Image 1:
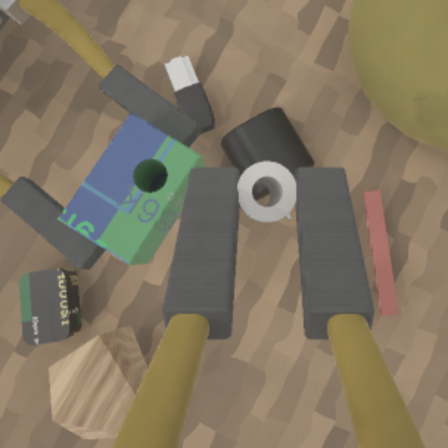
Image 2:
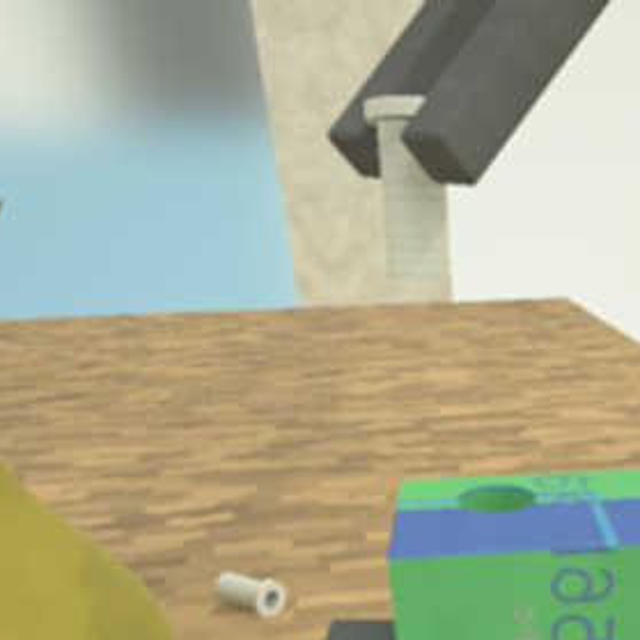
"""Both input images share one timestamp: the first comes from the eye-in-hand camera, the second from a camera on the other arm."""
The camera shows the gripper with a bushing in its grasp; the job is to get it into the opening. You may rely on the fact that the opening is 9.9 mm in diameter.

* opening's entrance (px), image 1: (150, 175)
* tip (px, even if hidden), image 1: (257, 195)
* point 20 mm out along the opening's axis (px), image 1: (135, 162)
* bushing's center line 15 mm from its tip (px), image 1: (263, 193)
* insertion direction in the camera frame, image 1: [-0.03, 0.16, 0.99]
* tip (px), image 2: (419, 282)
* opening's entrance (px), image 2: (497, 498)
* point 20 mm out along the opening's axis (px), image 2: (488, 331)
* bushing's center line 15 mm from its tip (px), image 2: (413, 163)
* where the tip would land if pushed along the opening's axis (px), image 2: (433, 433)
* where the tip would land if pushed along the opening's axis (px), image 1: (256, 205)
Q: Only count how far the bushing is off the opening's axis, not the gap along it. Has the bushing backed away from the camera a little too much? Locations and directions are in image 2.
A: Yes
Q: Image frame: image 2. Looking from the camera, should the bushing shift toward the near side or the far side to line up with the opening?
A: Near side
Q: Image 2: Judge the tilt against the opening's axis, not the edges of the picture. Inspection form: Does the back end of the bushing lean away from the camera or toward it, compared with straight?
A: The back end leans 6° away from the camera.
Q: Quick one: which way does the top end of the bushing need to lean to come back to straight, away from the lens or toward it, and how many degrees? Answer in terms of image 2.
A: Toward the lens, 6°
